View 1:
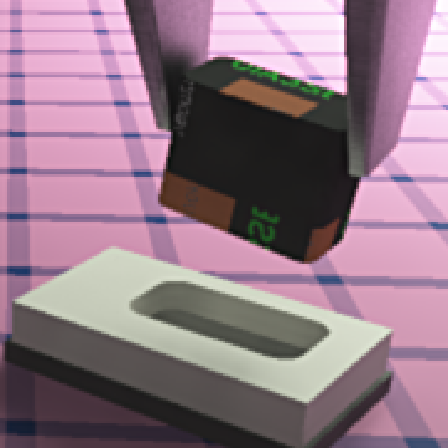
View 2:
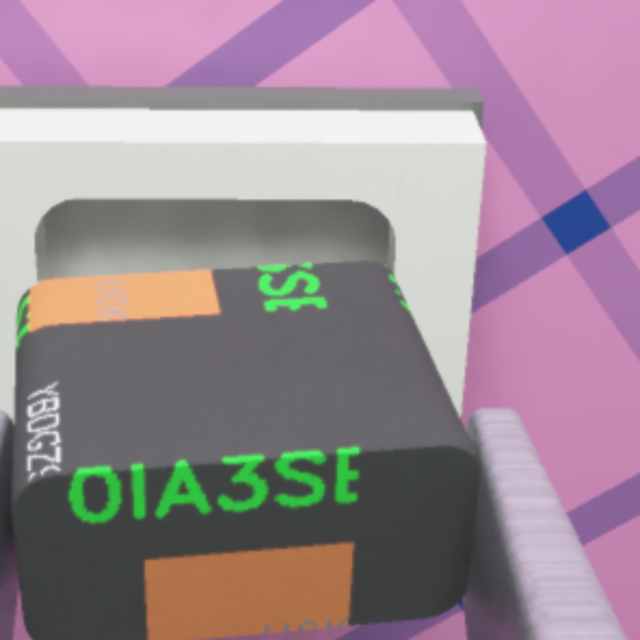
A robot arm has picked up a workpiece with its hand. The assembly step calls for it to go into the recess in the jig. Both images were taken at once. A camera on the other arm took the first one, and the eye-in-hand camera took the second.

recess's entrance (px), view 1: [226, 317]
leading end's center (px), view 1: [248, 219]
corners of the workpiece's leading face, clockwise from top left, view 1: [151, 202], [194, 175], [348, 236], [308, 268]
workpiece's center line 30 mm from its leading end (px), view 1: [276, 105]
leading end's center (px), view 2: [210, 351]
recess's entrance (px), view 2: [215, 290]
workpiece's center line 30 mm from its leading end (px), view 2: [245, 525]
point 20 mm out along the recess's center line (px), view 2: [209, 367]
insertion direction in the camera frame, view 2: [0.02, -0.47, 0.88]
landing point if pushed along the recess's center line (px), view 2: [217, 256]
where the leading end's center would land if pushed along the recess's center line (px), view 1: [237, 311]

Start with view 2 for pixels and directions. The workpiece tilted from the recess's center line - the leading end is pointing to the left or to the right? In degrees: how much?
left, 9°

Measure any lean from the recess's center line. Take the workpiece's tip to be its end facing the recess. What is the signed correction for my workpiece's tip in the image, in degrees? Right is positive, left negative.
9°

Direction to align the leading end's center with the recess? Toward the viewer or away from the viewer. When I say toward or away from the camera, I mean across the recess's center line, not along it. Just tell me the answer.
away

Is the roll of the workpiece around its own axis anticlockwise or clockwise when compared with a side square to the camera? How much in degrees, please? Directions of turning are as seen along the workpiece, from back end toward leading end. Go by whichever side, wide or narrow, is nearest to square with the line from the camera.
clockwise, 9°

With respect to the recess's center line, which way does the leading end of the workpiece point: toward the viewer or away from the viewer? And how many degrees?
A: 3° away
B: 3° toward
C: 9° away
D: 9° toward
B

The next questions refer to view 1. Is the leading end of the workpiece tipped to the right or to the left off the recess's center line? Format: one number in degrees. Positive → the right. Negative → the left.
-6

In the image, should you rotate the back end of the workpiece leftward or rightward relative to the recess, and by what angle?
Leftward, 6°
